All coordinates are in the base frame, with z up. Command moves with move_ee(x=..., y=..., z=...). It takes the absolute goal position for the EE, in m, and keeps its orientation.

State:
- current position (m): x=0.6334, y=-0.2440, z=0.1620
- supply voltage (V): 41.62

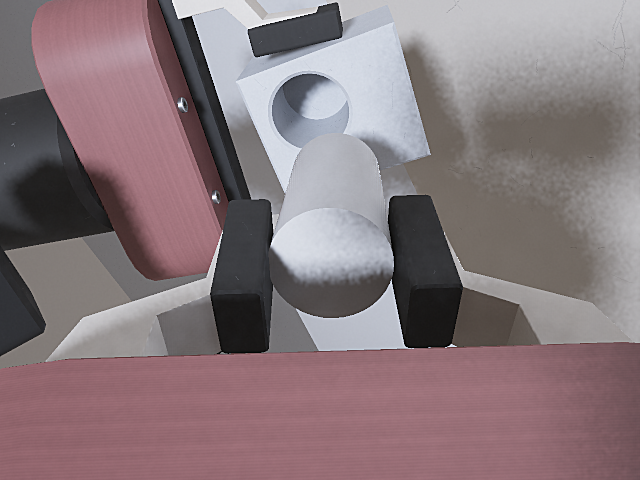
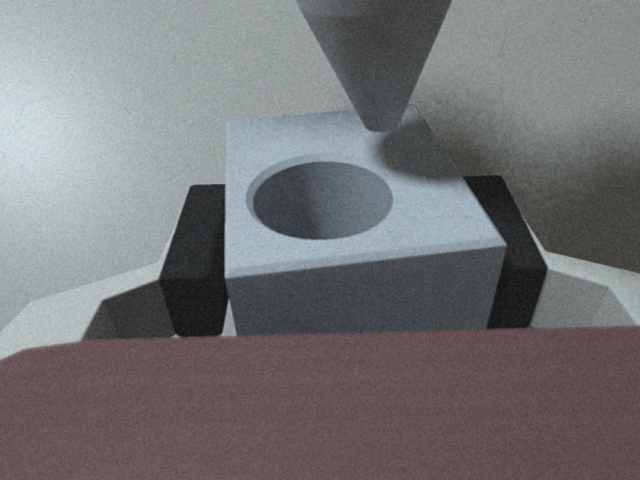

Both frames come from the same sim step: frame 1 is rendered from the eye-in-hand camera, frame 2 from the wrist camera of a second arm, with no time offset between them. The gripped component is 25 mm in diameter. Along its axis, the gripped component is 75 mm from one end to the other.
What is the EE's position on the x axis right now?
0.6334
